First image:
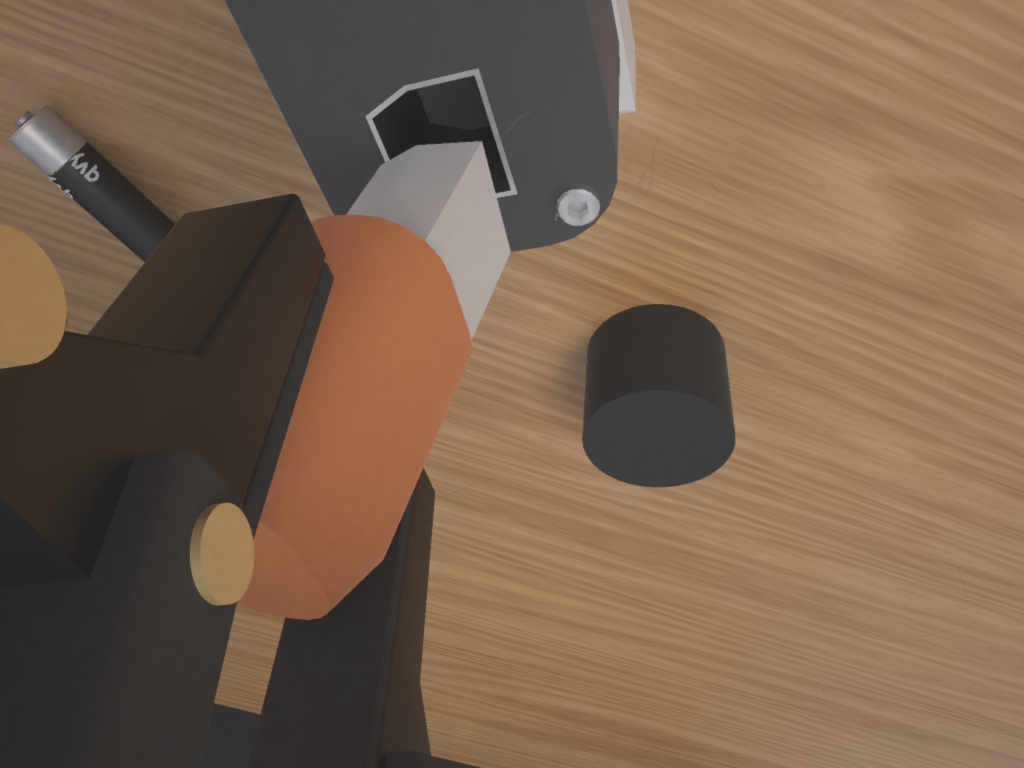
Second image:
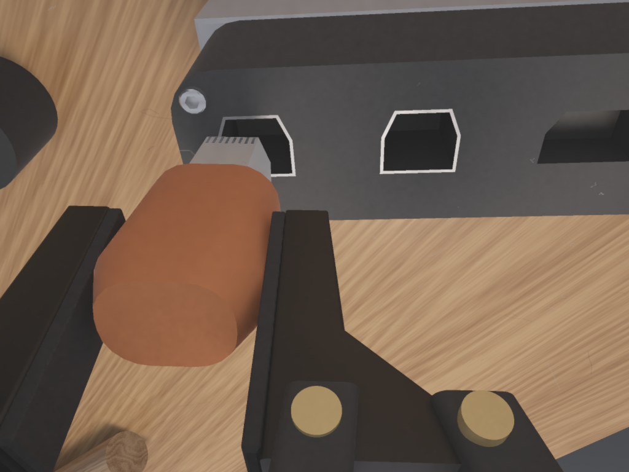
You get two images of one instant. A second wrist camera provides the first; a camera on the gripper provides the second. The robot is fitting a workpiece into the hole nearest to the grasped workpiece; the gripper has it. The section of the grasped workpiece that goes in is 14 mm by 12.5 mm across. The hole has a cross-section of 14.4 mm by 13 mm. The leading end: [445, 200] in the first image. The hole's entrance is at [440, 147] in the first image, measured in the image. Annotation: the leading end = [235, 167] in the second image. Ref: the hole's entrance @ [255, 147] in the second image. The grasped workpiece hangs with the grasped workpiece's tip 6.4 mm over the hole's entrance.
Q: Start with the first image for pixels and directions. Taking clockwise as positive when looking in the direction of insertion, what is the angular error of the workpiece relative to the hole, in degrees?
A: 3°
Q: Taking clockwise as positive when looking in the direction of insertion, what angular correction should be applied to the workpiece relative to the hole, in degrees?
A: -3°
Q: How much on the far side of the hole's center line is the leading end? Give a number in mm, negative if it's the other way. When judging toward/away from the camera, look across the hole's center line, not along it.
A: 2.3
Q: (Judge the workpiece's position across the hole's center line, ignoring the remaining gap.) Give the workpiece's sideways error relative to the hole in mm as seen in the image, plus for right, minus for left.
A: +2.3 mm
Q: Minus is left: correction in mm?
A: -2.3 mm
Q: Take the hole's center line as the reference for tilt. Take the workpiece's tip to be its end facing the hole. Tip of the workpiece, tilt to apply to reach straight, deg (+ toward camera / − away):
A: -4°
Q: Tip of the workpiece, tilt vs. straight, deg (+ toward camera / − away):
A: 4°
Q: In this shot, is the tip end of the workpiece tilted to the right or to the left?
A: It's tilted to the right.
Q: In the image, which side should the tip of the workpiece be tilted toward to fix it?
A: Left
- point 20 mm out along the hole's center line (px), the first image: [406, 252]
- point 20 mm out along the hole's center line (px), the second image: [240, 205]
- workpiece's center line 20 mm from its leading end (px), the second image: [214, 214]
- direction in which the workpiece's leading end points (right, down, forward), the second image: [0.03, -0.51, 0.86]
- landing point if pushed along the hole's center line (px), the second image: [240, 150]
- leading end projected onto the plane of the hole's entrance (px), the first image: [454, 169]
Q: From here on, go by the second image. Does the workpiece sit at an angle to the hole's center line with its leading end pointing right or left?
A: right
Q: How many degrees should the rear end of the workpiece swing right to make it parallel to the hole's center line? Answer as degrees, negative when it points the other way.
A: 2
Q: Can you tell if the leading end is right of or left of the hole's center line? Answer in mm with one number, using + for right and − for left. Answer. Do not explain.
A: -2.7
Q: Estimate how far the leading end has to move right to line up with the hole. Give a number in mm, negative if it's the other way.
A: 2.7
